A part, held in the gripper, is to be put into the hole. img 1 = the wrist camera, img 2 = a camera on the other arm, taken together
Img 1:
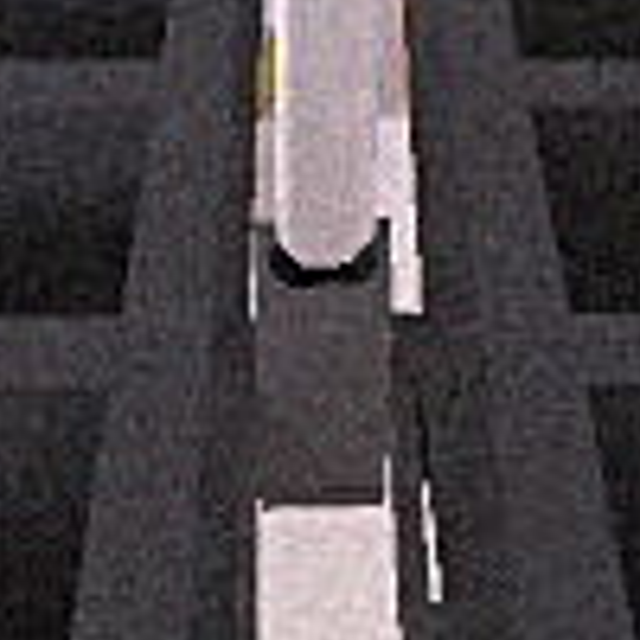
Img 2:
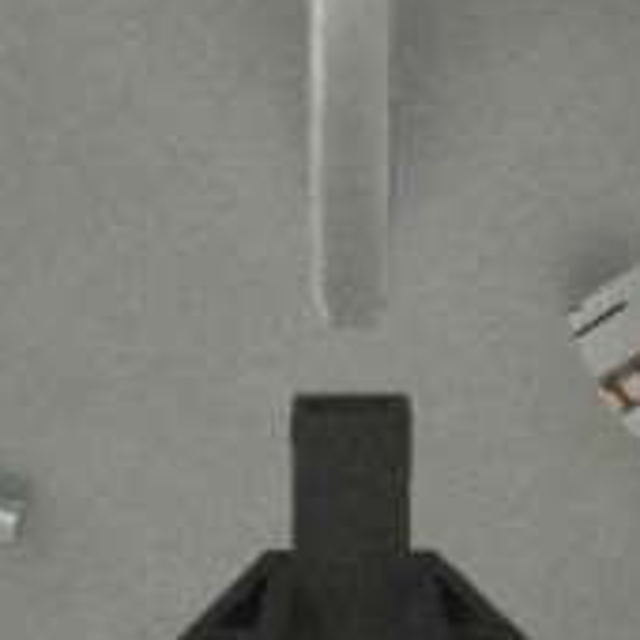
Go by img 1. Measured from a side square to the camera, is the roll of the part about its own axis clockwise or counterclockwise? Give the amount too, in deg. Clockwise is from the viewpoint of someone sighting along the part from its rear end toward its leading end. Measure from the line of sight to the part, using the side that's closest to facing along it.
5° counterclockwise
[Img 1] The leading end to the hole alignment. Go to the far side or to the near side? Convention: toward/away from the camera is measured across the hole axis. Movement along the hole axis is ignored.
far side
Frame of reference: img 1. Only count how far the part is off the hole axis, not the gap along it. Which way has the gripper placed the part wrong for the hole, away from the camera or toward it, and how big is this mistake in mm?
Toward the camera, 4.9 mm.
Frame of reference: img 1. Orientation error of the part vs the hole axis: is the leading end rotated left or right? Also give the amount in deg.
0°
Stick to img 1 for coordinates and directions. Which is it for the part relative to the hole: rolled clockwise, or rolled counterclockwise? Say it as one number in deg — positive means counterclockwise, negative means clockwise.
3
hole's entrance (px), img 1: [323, 259]
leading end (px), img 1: [325, 254]
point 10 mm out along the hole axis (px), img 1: [323, 199]
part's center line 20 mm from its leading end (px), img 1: [326, 122]
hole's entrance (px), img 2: [351, 405]
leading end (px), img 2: [352, 327]
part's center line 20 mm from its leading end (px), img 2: [352, 126]
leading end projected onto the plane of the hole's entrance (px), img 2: [351, 421]
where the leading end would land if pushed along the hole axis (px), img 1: [325, 314]
